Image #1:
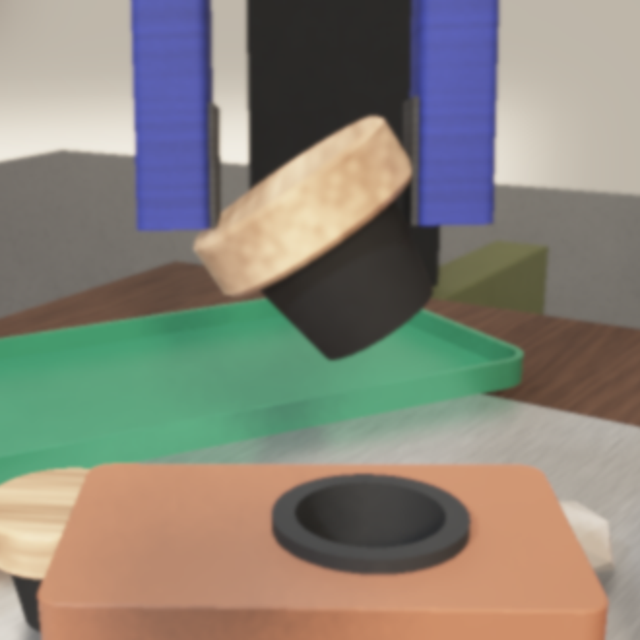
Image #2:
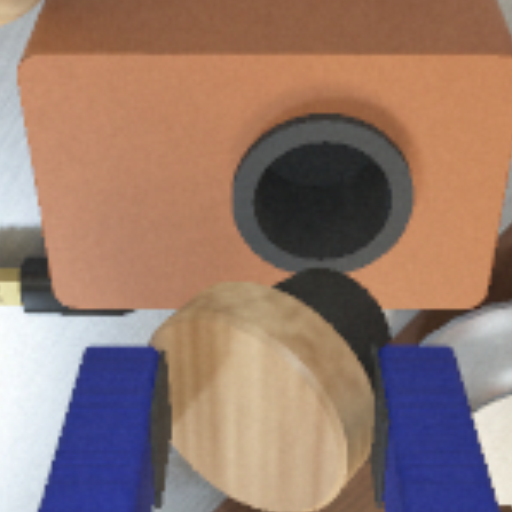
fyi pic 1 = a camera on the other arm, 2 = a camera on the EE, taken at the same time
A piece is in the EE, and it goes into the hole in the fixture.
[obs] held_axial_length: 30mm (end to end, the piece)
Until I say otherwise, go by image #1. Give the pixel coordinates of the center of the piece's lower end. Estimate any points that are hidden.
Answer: (378, 323)
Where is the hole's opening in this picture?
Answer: (369, 513)
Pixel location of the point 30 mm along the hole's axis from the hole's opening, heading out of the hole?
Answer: (372, 357)
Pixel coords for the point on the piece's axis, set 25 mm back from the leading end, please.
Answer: (298, 202)
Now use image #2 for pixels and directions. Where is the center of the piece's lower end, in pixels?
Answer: (335, 323)
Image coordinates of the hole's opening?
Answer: (322, 203)
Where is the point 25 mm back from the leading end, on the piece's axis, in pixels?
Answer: (254, 403)
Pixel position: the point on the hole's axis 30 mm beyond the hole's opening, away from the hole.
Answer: (329, 296)
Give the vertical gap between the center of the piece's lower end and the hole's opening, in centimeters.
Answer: 3.6 cm
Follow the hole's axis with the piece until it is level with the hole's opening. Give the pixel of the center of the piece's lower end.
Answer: (326, 206)
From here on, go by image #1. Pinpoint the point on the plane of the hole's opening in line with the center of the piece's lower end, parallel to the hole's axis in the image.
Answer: (374, 514)
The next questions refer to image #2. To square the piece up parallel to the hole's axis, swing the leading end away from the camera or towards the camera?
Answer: Towards
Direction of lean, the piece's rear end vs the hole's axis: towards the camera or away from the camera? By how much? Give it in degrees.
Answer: Towards, 6 degrees
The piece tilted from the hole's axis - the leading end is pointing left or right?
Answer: Right
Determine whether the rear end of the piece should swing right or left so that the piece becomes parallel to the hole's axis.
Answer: Right
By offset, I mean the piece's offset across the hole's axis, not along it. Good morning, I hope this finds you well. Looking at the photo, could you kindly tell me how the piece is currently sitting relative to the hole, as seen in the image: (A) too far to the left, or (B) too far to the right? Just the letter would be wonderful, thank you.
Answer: B
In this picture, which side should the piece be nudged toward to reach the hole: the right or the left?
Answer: It should be nudged toward the left.
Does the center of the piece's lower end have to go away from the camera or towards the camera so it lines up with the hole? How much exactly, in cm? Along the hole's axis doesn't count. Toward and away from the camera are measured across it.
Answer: Towards, 0.1 cm
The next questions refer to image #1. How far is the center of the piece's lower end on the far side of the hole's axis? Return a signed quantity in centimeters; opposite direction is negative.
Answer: -0.1
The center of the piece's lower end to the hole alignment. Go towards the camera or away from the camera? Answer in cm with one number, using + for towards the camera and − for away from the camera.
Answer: -0.1
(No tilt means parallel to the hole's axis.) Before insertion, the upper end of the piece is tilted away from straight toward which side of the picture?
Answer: Left
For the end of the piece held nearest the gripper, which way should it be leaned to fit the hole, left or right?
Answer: right
